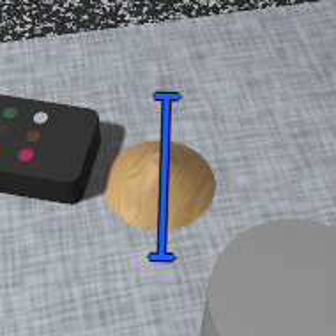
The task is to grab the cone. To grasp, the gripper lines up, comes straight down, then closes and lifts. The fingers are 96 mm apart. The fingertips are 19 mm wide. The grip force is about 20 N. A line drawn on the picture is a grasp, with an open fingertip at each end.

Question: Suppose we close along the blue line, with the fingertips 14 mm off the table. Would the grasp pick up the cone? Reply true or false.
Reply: false
